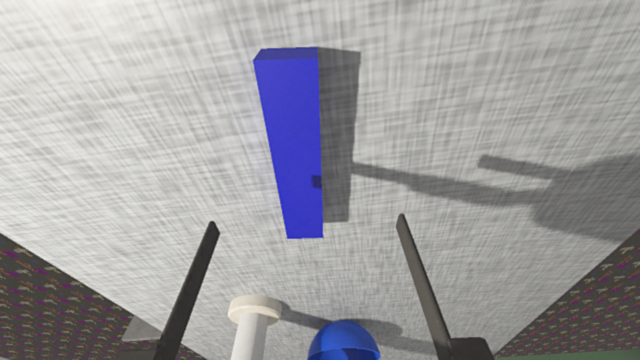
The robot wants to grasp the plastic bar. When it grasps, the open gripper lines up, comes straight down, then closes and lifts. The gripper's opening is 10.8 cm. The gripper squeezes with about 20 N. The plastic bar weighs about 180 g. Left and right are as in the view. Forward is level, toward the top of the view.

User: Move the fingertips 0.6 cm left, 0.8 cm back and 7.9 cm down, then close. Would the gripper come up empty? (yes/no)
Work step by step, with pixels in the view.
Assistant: Open fingertips: [241, 161] and [364, 156]
Their height above the table: 1.0 cm
Way in: clear.
The fingers overlap it by 2.0 cm from their tips.
Width at the pads: 3.7 cm
Once gripped, the pads press on it head-on.
Weight: about 180 g
Center of mass: [298, 163], 0.2 cm horizontally from the middle of where it's gripped
The pads can hold that.
Answer: no
